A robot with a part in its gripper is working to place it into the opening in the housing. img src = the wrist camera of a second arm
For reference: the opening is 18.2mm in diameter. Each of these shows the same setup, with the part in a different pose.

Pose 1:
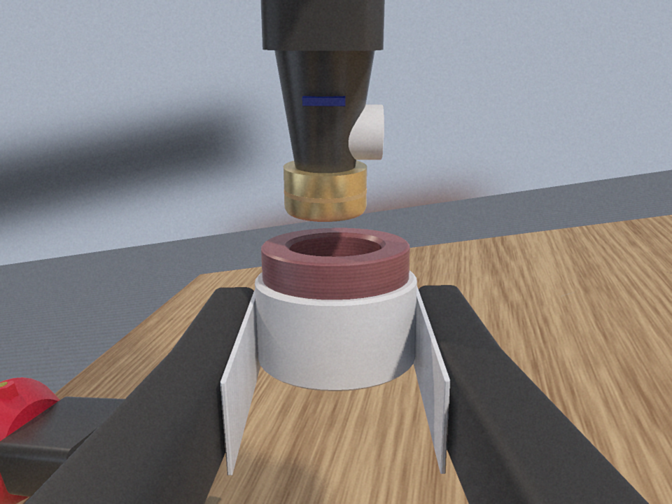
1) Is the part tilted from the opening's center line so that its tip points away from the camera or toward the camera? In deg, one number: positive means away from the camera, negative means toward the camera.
6
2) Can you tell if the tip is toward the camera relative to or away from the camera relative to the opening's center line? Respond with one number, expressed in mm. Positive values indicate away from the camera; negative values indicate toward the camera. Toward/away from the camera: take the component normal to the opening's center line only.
0
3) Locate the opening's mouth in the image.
(335, 243)

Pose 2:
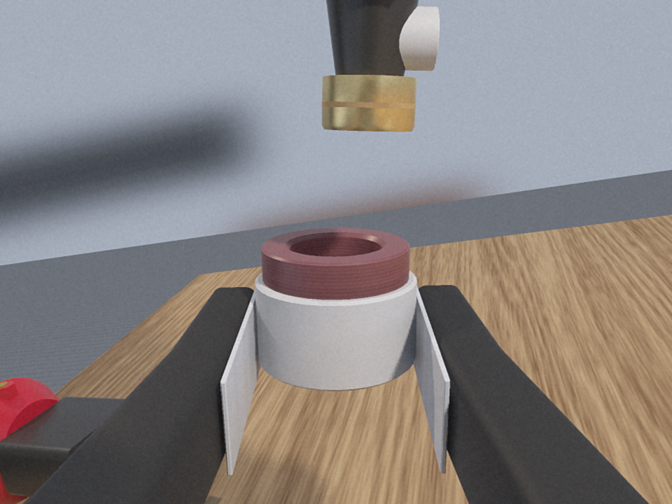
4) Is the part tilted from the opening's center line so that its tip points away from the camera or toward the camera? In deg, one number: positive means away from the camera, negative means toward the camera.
-2
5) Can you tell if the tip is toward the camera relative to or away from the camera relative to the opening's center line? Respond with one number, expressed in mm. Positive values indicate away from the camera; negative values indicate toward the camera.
-10
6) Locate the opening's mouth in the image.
(335, 243)

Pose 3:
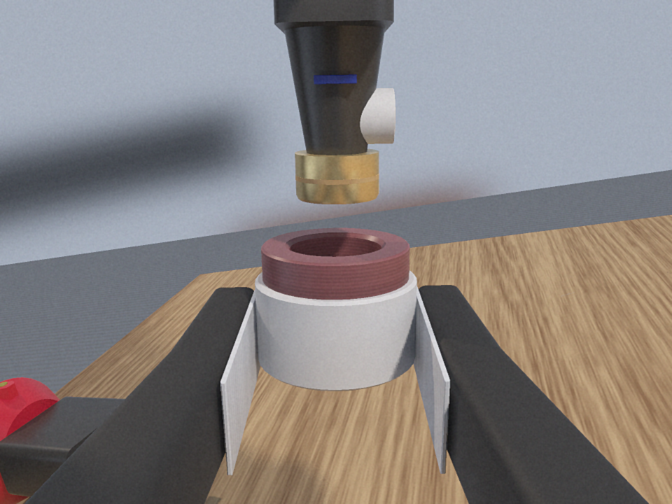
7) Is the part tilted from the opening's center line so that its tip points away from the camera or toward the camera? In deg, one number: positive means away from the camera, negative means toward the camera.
0
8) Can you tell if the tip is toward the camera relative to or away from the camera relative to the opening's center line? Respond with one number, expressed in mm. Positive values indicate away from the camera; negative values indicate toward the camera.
-1
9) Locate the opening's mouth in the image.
(335, 243)

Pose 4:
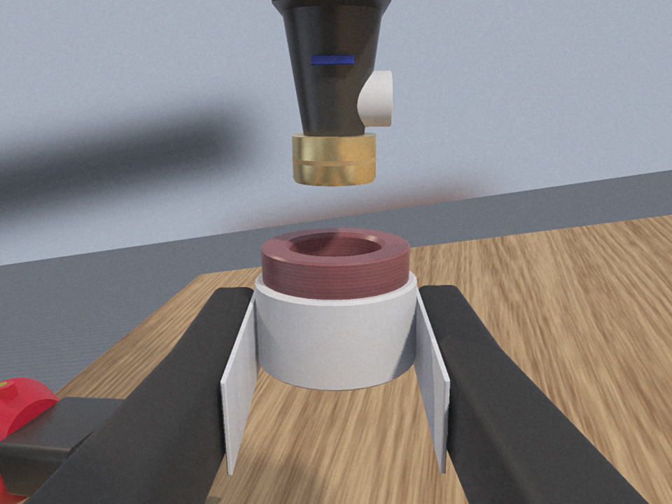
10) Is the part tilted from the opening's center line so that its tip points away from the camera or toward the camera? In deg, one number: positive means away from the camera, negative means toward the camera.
0
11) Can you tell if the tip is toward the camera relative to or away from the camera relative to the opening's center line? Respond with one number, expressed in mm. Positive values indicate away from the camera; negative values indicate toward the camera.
0
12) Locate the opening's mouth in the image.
(335, 243)

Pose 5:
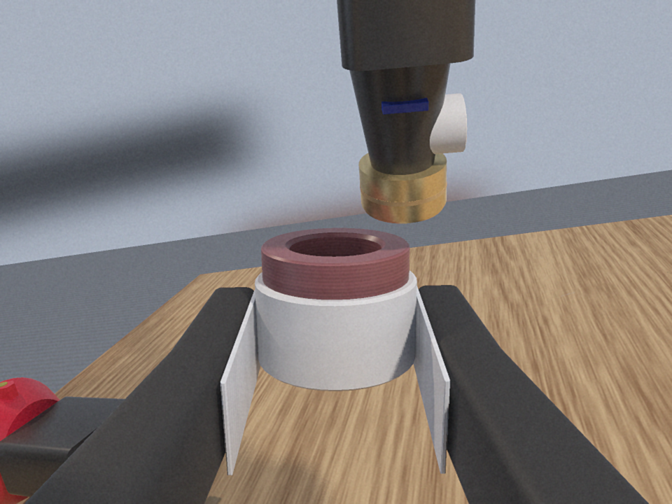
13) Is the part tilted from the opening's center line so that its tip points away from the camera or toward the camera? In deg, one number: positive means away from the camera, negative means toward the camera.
17
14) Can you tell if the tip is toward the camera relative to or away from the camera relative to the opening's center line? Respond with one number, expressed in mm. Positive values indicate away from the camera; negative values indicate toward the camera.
-2
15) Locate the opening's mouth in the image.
(335, 243)

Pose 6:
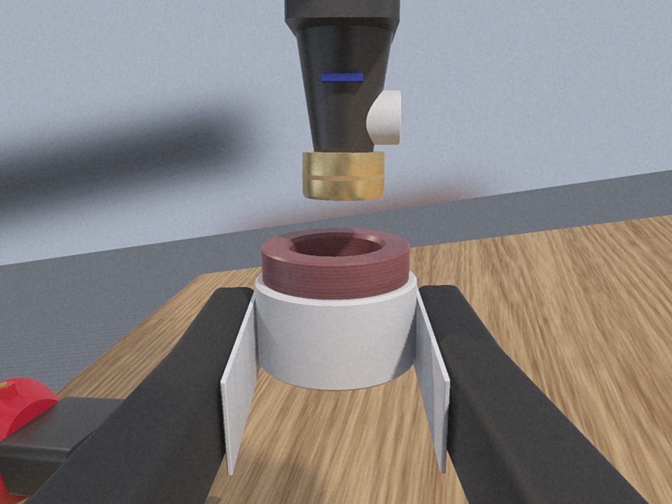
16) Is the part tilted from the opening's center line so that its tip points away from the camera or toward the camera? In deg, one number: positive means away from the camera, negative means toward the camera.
-4
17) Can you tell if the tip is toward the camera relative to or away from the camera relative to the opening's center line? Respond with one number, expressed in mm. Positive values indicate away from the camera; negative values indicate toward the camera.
1
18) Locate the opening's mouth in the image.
(335, 243)

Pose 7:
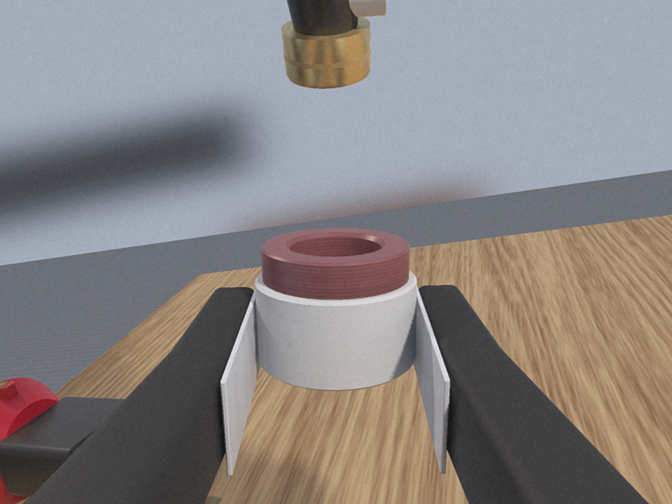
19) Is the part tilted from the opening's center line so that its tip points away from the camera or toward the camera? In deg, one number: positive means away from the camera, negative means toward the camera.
22
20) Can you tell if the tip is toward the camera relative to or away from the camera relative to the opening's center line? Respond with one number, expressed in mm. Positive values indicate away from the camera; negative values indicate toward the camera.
2
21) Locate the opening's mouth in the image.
(335, 243)
